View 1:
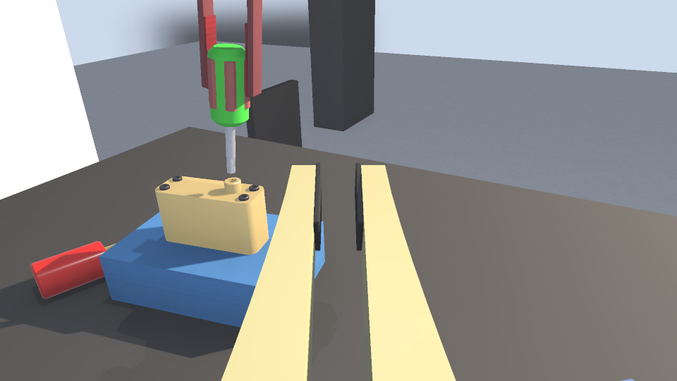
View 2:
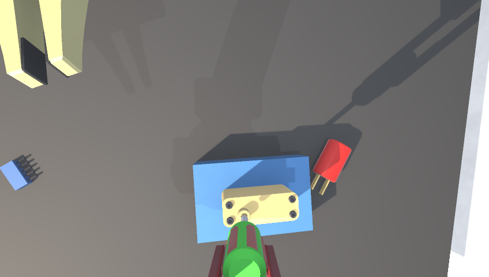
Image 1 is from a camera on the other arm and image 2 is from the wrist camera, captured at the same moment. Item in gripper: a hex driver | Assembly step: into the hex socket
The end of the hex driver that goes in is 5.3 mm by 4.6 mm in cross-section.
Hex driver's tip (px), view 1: (231, 172)
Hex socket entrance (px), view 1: (232, 180)
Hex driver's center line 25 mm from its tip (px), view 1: (230, 131)
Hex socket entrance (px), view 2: (244, 216)
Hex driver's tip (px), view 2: (244, 218)
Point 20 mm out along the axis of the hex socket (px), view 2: (247, 226)
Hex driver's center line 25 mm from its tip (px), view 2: (244, 231)
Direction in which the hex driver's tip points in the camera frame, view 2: [0.00, 0.00, 1.00]
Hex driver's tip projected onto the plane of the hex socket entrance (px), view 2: (243, 215)
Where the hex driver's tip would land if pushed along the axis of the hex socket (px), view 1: (232, 181)
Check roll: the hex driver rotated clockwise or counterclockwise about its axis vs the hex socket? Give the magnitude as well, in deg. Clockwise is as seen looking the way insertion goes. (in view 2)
Unclear from this view: somewhere between 20° clockwise and 16° counterclockwise. I'd look again from closer, or from another side.
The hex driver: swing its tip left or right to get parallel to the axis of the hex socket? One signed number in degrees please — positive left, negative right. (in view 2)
6
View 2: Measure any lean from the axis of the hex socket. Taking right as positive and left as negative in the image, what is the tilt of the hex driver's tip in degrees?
6°
